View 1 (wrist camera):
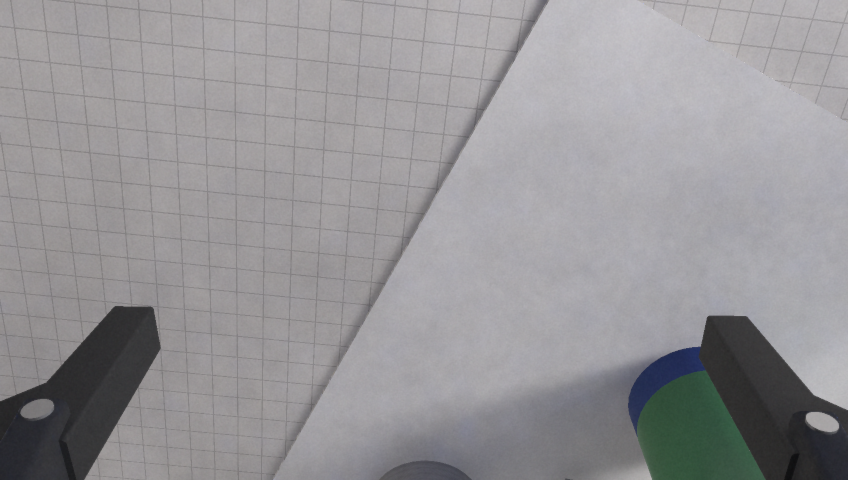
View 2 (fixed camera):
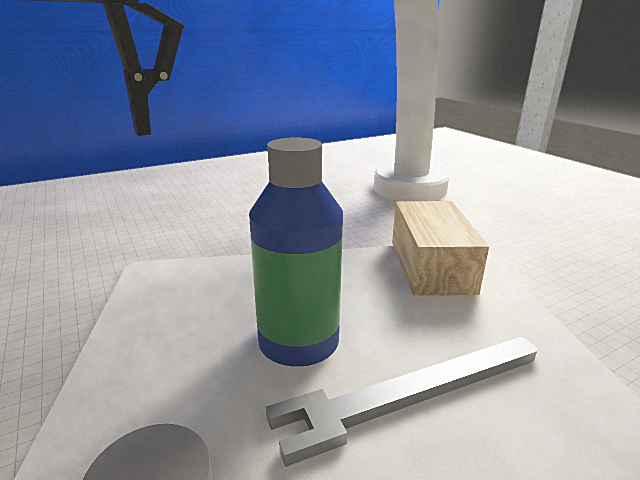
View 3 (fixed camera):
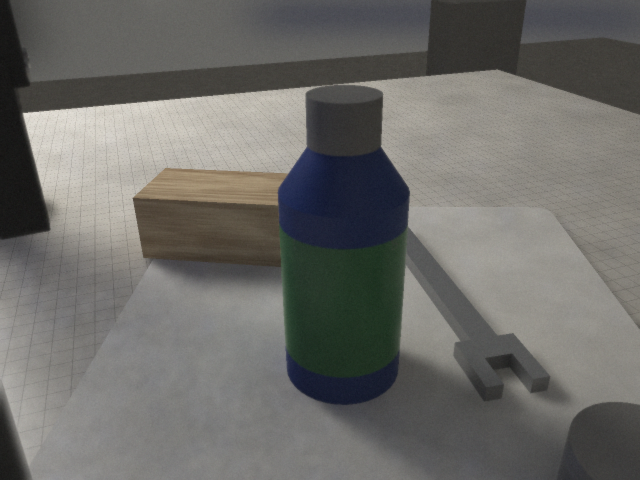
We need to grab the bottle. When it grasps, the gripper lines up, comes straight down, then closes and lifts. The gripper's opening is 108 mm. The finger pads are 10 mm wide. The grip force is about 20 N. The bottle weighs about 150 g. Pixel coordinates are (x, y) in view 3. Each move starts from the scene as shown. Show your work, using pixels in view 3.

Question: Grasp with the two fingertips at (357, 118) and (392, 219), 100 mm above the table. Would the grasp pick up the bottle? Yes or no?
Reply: Way in: clear.
The fingers overlap it by 25 mm from their tips.
They meet a corner or a slope.
That's too steep for friction to hold.
Answer: No

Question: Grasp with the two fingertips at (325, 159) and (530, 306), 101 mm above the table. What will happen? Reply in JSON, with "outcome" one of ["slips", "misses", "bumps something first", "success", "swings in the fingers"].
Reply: Way in: a finger hits the bottle at (337, 93).
Answer: {"outcome": "bumps something first"}
